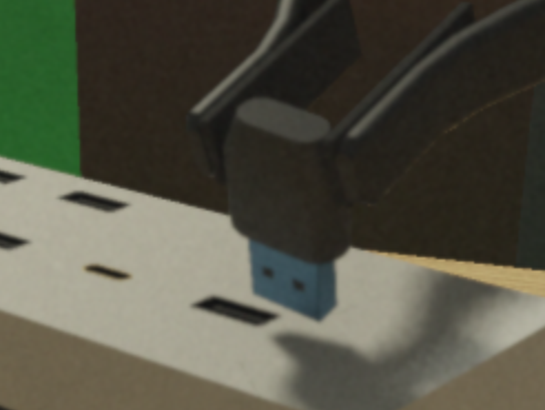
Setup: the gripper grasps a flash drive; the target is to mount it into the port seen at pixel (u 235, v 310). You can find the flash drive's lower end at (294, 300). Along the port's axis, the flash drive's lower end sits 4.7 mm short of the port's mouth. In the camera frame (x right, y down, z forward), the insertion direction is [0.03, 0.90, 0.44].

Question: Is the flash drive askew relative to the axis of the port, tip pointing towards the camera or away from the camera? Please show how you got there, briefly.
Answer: If it were straight, the flash drive would be seen about 68° from end-on
It's seen about 49° from end-on
Its tail end leans 68 - 49 = 19° towards the camera, so its tip points away from the camera
So: away

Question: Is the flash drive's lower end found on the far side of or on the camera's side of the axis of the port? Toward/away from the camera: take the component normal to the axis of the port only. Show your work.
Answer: Tip at (294, 300), port at (235, 310)
Gap along the axis ≈ 4.7 mm
Pushed straight in, it lands at (293, 330)
Its miss has a component of 19.5 px towards the camera
Scale that way ≈ 2.59 px/mm
Offset = 19.5 / 2.59 = 7.5 mm
So: camera's side

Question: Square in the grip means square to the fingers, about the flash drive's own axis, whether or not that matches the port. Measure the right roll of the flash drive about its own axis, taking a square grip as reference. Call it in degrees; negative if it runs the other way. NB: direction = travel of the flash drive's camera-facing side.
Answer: -1

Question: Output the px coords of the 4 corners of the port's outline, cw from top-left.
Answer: (190, 306), (213, 295), (280, 315), (258, 326)

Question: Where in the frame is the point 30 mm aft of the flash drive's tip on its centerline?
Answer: (283, 127)

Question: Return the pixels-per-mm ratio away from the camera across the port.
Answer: 2.5

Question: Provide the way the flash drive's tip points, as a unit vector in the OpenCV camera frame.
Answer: [0.13, 0.69, 0.71]

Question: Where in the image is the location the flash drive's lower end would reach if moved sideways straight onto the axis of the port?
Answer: (235, 281)
